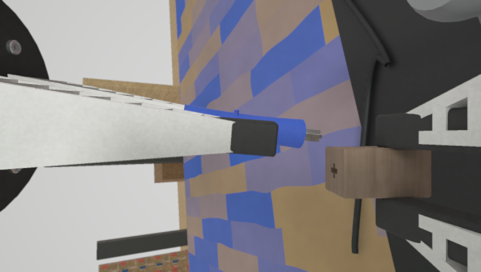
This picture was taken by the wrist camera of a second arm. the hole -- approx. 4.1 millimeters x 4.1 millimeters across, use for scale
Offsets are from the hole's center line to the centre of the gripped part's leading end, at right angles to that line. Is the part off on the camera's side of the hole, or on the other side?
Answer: the other side
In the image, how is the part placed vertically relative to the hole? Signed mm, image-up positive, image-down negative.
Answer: +10 mm
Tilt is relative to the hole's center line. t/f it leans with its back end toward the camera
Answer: true
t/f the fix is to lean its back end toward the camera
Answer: false
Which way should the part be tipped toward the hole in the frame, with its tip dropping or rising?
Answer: rising
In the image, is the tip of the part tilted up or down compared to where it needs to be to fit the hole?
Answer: down
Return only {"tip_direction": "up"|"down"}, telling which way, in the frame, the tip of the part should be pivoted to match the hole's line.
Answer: {"tip_direction": "up"}
